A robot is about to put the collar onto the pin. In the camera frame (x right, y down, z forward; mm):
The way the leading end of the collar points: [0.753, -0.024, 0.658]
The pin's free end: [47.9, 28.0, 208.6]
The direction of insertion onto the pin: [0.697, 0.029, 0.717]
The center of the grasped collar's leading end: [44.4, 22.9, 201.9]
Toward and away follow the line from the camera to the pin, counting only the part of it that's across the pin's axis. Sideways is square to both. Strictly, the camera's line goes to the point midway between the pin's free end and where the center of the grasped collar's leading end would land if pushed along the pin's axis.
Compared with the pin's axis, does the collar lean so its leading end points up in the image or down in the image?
Up
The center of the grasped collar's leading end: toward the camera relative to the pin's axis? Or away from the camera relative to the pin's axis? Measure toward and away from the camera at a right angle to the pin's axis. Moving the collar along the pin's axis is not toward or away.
Toward
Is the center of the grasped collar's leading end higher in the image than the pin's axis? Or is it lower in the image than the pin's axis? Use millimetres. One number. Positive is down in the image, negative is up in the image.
-4.4
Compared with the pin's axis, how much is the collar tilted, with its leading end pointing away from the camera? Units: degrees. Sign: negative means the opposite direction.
-5
